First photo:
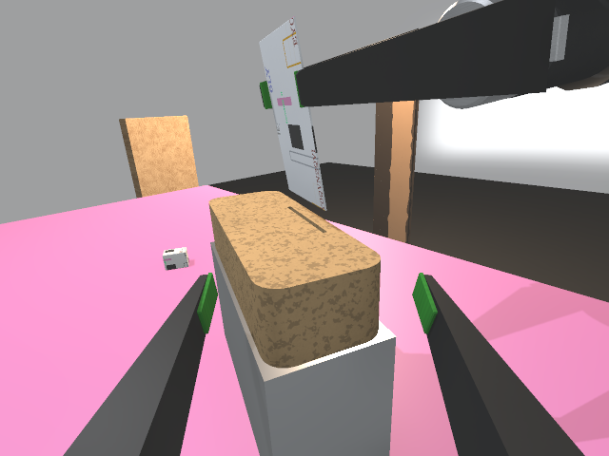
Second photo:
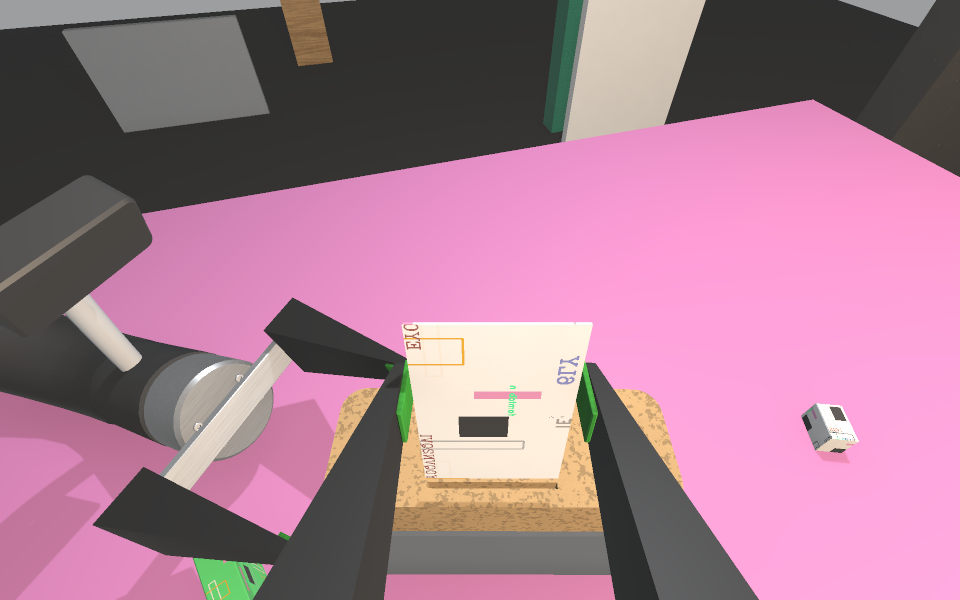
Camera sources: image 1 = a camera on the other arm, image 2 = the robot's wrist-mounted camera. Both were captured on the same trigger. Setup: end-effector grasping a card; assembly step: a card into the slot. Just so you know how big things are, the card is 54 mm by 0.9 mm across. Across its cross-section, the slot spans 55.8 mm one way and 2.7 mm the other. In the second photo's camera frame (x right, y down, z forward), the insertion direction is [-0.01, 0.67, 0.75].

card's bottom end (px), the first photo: [305, 199]
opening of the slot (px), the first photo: [304, 218]
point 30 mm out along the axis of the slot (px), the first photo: [302, 167]
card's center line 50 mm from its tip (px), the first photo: [289, 109]
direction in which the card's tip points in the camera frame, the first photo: [0.18, 0.90, 0.39]
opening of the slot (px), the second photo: [492, 485]
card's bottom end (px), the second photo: [491, 477]
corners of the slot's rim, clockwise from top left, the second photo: [427, 481], [557, 482], [557, 488], [427, 488]
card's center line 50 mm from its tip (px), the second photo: [494, 401]
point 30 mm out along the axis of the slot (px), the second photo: [495, 457]
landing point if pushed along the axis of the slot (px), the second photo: [491, 487]
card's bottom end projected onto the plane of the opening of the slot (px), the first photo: [306, 218]
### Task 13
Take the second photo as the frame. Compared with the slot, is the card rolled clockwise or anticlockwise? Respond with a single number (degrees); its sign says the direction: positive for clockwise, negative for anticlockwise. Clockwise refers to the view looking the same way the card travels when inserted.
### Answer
0
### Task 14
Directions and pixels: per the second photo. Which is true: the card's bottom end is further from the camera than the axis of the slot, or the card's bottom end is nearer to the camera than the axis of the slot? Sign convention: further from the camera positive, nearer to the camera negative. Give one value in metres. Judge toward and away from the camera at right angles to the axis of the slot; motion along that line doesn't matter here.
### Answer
-0.0010
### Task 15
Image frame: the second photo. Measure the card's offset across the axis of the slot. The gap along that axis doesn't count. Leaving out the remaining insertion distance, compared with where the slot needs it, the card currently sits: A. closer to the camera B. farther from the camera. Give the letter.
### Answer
A
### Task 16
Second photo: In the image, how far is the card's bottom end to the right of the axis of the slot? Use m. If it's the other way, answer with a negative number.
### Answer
-0.0006
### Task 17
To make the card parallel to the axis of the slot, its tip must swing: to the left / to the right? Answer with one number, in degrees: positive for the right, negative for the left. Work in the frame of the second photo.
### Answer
-1
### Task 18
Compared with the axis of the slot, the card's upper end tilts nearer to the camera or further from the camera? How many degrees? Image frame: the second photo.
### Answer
further, 8°
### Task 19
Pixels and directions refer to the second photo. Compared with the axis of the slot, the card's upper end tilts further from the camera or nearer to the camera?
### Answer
further
